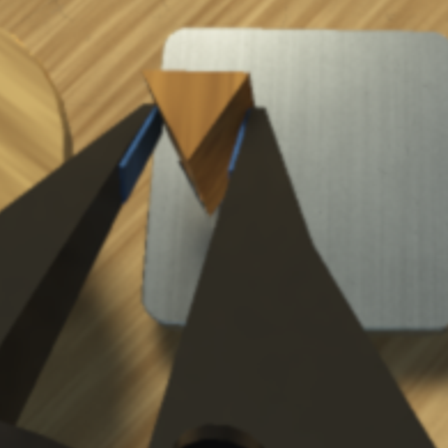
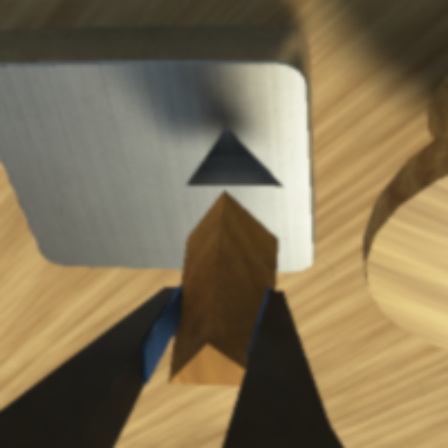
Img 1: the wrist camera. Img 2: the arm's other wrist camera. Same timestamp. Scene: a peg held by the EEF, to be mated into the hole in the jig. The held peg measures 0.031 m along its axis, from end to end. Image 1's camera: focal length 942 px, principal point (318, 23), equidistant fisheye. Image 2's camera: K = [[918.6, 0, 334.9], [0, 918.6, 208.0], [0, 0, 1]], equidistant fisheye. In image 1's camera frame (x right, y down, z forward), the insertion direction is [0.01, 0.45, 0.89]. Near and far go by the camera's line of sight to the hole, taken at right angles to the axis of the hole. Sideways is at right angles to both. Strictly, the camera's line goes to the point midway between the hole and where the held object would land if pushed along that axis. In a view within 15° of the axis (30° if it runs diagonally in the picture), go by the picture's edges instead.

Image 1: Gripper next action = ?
Shift the peg 1.0 mm closer to the camera. Then slide it straight in.
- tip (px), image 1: (213, 165)
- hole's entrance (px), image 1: (224, 189)
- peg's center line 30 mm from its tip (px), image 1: (193, 102)
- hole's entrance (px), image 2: (232, 167)
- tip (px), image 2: (230, 223)
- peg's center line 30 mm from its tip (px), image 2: (215, 367)
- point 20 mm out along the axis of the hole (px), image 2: (222, 250)
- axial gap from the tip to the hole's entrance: 13.1 mm
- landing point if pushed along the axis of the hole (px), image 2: (236, 169)
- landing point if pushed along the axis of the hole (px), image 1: (220, 185)
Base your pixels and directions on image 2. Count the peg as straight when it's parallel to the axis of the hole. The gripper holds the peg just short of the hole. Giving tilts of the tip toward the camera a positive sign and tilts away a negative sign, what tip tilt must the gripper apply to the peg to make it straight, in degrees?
-2°
